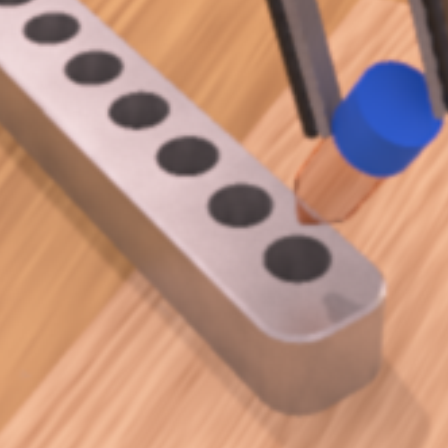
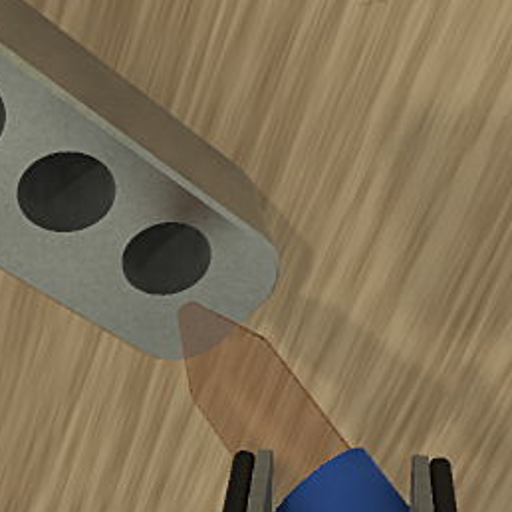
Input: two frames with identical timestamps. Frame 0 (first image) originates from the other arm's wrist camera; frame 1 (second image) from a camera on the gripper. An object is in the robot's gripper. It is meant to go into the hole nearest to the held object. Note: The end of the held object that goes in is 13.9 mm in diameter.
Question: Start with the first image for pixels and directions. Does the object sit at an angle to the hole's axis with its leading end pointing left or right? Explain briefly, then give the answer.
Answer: Leading end at (304, 217)
30 mm back along its center line: (363, 147)
If it were straight, that would be at (304, 96)
The difference has a component of 58.5 px right
At about 5.42 px/mm, that's 58.5 / 5.42 = 10.8 mm
Its rear end leans asin(10.8 / 30) = 21° that way, so its leading end points left
Answer: Left
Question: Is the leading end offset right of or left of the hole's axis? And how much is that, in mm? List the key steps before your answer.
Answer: Leading end at (304, 217), hole at (297, 258)
Gap along the axis ≈ 12.3 mm
Pushed straight in, it lands at (304, 262)
Its miss has a component of 6.9 px right
Scale that way ≈ 4.74 px/mm
Offset = 6.9 / 4.74 = 1.5 mm
Answer: Right, 1.5 mm
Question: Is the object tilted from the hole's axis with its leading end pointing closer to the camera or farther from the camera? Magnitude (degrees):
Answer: Farther, 21 deg
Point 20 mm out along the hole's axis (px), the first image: (297, 185)
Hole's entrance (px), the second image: (167, 259)
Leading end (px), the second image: (186, 309)
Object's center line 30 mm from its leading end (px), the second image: (298, 462)
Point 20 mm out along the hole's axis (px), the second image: (182, 339)
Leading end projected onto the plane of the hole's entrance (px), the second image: (176, 262)
